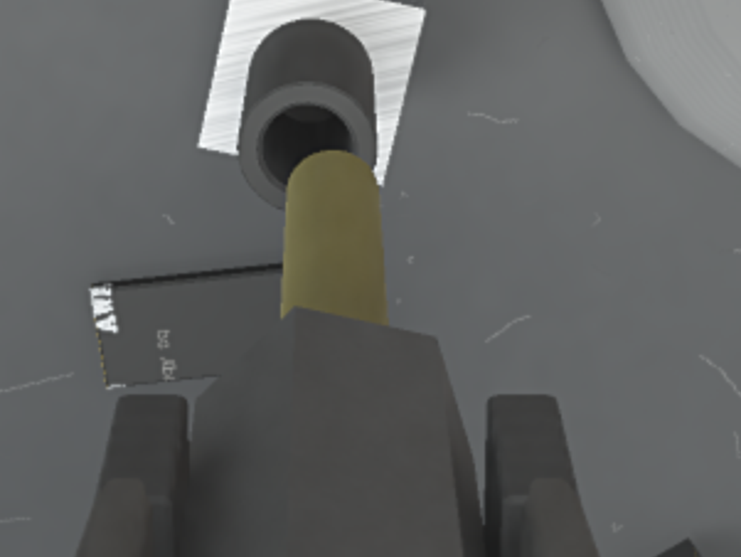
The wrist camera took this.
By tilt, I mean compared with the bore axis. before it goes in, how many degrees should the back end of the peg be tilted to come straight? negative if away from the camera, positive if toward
+3.1°
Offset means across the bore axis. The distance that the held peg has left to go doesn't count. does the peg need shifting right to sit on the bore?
no
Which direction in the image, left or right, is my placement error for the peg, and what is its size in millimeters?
Right, 3.5 mm
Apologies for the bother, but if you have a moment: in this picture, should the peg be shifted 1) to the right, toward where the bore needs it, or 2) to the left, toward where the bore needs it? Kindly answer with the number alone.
2
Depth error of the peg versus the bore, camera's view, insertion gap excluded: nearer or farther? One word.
nearer
